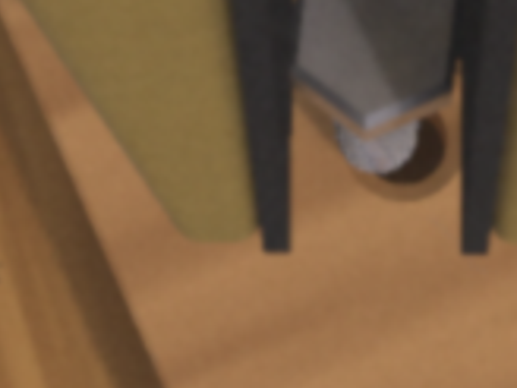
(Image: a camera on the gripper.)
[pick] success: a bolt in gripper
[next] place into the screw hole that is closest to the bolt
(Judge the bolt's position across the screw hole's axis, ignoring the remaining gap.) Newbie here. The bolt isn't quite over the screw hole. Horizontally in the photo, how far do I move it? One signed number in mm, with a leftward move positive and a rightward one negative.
-2 mm

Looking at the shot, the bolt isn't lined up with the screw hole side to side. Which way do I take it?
Right

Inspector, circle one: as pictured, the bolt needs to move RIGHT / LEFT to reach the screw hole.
Right
